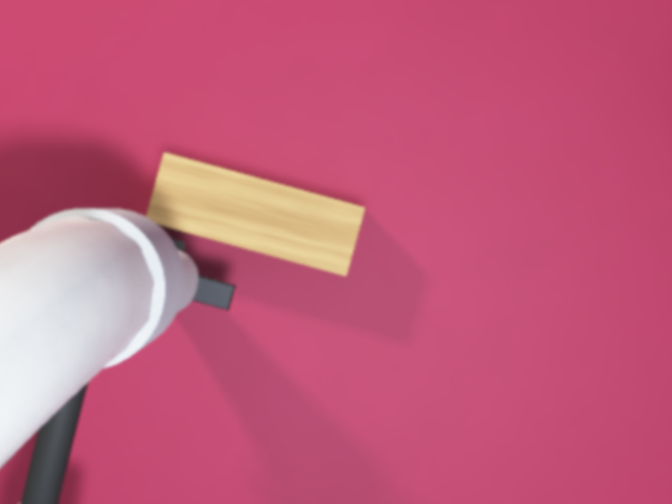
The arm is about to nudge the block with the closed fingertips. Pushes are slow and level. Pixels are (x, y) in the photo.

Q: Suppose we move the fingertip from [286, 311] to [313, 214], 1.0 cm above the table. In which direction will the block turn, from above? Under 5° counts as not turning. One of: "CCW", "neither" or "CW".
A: CCW
